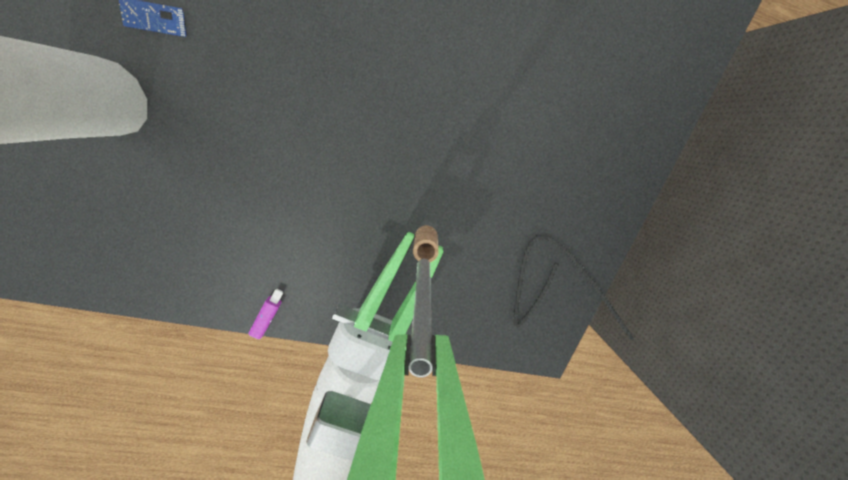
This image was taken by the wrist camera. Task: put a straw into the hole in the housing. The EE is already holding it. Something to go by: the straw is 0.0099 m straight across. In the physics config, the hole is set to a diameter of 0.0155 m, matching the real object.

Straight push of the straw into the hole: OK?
Yes. It's lined up and straight, so slide it straight in.
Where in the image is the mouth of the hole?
[426, 251]
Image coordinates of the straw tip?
[424, 264]
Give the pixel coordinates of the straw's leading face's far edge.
[423, 270]
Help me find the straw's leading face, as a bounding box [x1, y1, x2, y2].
[417, 258, 430, 270]
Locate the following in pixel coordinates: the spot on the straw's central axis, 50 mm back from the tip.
[422, 299]
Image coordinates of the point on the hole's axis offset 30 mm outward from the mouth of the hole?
[425, 267]
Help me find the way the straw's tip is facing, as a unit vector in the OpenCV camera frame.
[0.02, -0.35, 0.93]
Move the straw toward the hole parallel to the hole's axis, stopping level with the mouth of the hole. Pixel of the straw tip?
[424, 252]
